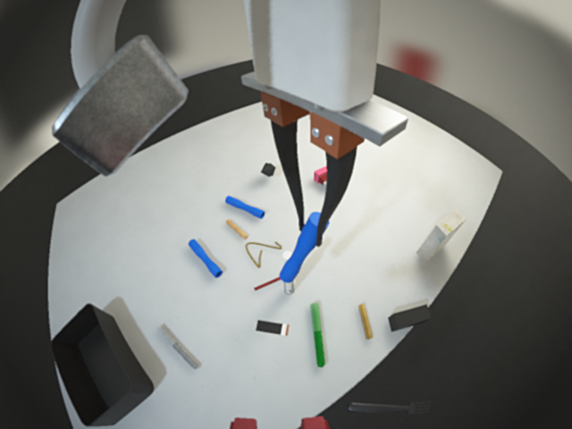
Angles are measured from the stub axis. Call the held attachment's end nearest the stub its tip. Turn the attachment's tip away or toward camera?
away

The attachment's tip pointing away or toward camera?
toward

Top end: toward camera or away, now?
away

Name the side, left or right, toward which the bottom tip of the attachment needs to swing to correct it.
right

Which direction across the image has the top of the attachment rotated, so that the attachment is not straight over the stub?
Right

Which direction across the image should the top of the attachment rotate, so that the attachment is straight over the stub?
Left

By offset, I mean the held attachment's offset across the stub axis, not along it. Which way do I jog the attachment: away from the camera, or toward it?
away

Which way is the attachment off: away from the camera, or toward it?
toward

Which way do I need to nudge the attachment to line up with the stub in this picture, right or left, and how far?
Right, 2.2 mm
